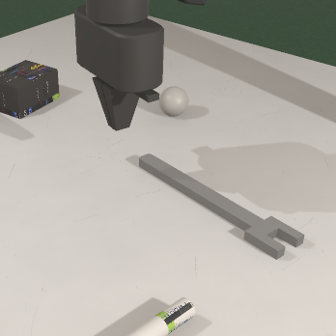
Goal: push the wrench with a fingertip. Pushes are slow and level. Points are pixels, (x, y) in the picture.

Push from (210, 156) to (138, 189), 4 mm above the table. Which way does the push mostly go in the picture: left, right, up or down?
left

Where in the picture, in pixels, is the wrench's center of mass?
(216, 202)

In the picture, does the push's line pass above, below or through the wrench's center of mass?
Above it

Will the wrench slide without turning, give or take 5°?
No.
